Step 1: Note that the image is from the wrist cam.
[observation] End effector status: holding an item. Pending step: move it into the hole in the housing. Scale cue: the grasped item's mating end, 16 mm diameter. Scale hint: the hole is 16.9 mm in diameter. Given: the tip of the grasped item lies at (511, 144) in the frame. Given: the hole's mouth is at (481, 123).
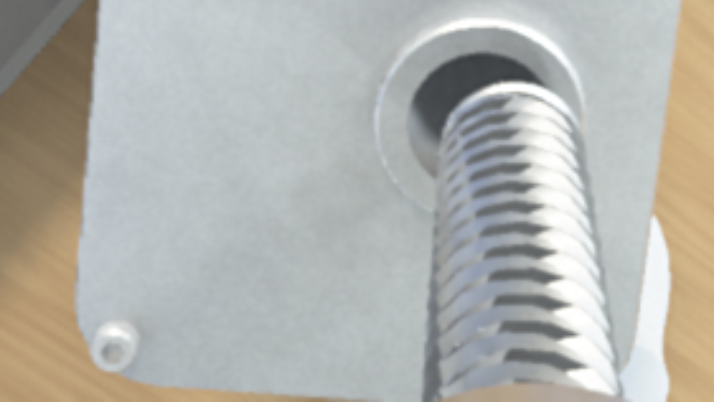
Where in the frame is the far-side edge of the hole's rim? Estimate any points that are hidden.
(486, 193)

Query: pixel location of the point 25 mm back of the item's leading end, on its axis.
(519, 339)

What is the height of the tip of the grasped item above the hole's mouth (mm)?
4.6 mm

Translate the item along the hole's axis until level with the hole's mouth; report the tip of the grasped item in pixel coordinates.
(509, 120)

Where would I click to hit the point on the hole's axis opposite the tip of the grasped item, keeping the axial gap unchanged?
(482, 147)

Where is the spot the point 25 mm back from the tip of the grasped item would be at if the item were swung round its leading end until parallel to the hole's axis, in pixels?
(529, 317)

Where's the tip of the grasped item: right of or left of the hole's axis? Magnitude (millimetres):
right, 3.2 mm

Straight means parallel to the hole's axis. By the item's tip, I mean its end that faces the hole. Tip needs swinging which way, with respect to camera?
Away from the camera.

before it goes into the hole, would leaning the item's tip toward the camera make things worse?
yes

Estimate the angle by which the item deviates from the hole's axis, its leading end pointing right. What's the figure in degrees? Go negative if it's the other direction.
2

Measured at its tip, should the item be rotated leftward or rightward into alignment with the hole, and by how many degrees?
Leftward, 2°

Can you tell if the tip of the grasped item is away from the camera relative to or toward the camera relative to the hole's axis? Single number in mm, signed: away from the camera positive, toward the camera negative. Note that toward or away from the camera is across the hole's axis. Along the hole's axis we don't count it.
0.0

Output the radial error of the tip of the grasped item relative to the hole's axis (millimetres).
3.2 mm
